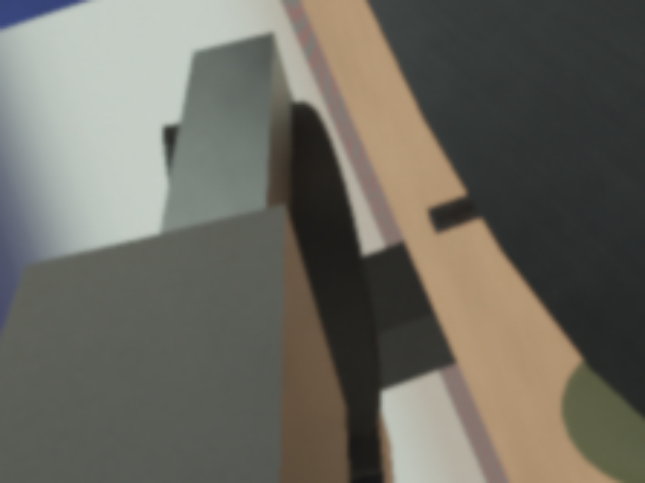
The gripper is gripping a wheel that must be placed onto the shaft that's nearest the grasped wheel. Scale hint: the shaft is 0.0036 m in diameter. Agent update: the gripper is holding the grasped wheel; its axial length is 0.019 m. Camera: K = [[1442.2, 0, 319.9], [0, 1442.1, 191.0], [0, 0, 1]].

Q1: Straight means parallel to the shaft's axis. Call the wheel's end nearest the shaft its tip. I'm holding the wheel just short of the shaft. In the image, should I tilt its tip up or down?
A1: Up

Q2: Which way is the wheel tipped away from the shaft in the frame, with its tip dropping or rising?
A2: dropping

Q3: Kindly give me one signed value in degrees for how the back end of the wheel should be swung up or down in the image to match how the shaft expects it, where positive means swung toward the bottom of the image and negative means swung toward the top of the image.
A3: +9°

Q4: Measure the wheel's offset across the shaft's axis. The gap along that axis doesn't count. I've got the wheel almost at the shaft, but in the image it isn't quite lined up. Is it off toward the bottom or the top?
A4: bottom

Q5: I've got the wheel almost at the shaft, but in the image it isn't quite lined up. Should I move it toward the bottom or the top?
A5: top

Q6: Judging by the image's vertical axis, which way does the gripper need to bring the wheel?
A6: Up
